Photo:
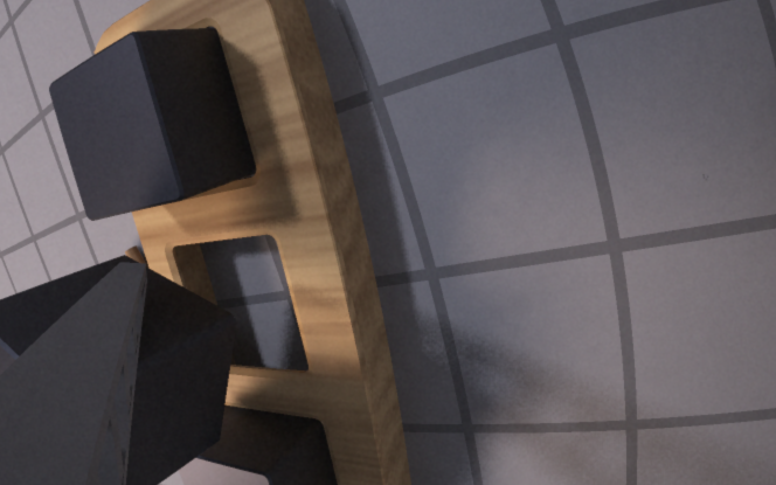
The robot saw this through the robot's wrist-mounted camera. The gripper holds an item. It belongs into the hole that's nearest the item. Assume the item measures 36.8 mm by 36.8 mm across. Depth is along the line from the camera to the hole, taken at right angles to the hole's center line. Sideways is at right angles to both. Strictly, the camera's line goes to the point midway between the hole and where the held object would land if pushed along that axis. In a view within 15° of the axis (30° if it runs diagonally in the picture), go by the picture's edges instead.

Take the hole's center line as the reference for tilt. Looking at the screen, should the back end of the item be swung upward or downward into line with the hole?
downward
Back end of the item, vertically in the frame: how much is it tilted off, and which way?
4°, up
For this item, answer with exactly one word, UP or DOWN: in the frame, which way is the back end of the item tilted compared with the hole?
UP
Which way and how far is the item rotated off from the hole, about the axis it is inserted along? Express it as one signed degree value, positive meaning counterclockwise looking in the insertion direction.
-26°
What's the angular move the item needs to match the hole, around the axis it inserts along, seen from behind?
26 degrees counterclockwise
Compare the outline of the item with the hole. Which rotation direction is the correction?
Counterclockwise
